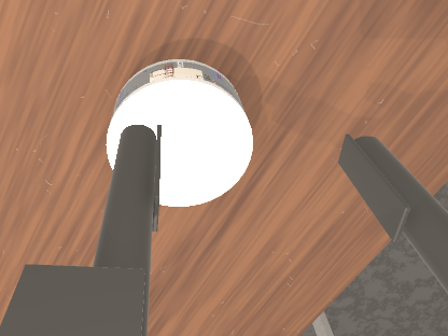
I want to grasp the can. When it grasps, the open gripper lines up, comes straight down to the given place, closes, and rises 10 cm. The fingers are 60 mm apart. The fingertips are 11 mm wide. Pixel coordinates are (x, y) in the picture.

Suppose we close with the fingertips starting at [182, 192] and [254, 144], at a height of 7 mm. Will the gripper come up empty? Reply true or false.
true
